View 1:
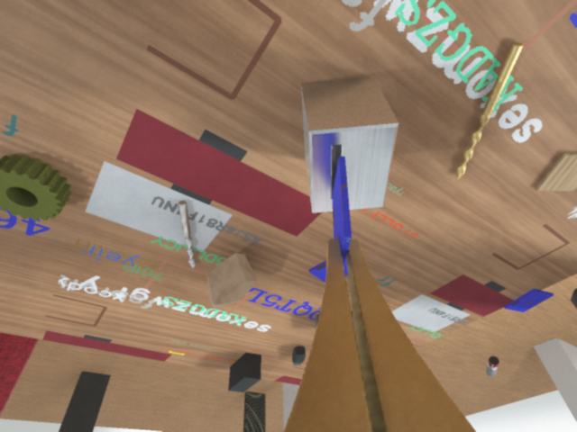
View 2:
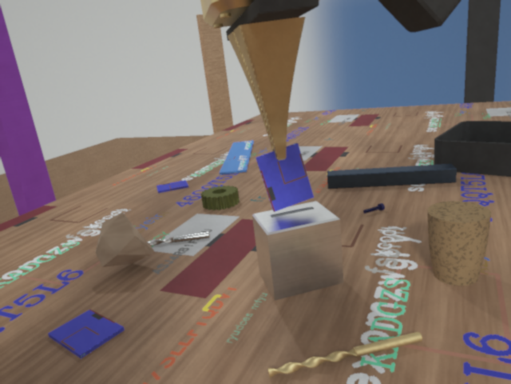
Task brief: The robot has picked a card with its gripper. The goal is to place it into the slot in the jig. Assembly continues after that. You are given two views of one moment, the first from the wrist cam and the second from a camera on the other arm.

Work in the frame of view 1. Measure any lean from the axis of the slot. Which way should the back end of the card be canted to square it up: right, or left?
It should be canted right.
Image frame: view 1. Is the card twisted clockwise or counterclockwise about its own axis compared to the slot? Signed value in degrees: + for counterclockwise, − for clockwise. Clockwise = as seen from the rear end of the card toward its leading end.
-4
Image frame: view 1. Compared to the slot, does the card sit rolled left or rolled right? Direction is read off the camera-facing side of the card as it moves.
right
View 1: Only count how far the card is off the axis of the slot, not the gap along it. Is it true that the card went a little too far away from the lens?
No
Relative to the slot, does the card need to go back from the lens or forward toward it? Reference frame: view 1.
Back from the lens, 1.0 mm.
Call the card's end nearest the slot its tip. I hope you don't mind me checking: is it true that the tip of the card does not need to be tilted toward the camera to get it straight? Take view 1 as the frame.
Yes
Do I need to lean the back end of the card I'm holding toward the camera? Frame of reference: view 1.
Yes.
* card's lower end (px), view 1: (338, 178)
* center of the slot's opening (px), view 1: (336, 173)
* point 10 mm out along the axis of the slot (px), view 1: (340, 191)
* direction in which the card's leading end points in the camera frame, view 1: [0.03, -0.83, 0.55]
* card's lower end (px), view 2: (293, 204)
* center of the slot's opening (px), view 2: (292, 211)
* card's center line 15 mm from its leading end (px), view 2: (285, 179)
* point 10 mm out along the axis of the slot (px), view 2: (291, 195)
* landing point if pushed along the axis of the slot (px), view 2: (294, 211)
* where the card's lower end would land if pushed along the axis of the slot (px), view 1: (336, 171)
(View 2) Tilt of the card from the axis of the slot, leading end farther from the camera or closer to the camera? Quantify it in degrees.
2° closer
